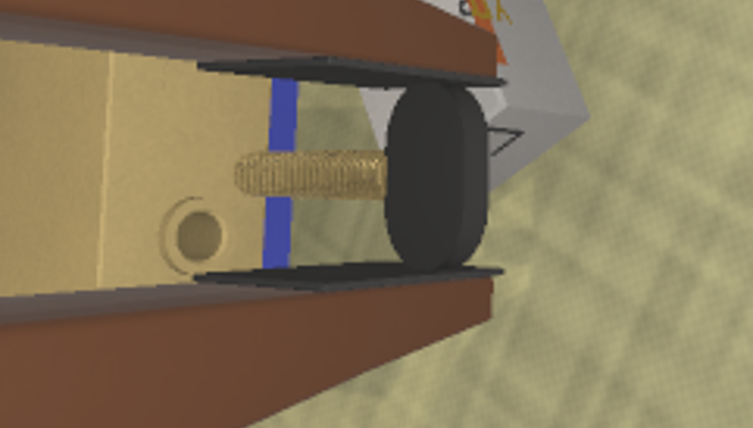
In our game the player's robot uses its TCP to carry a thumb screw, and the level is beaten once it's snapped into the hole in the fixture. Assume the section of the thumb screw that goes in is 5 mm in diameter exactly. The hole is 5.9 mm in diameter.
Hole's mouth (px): (202, 236)
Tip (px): (252, 173)
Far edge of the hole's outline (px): (224, 237)
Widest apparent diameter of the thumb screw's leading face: 43 px
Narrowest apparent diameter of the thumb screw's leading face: 41 px
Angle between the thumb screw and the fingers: 77.5°
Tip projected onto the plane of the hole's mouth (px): (170, 172)
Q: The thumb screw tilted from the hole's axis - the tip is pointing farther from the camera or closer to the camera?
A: Farther
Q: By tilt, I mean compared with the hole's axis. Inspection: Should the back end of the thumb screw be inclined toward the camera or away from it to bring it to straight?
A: The back end should be inclined 7.2° away from the camera.
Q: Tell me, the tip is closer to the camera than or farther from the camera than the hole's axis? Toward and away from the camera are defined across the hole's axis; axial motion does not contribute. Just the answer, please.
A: Closer
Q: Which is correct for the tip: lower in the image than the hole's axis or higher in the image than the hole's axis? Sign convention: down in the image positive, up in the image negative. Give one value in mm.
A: -7
